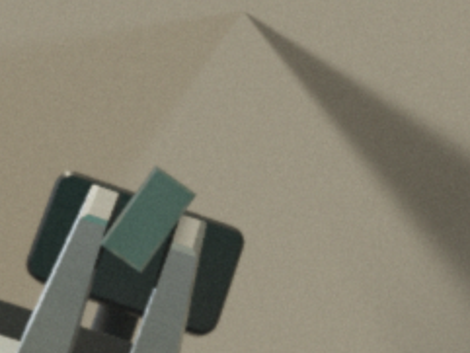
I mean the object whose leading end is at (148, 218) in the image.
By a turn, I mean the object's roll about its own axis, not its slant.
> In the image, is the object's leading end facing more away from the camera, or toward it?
Toward
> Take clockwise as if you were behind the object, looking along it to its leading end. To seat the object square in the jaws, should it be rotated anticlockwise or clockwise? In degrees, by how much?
17 deg clockwise
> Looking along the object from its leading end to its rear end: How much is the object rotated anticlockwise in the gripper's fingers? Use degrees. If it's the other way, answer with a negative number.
-17
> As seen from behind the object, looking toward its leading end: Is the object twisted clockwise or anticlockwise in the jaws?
Anticlockwise
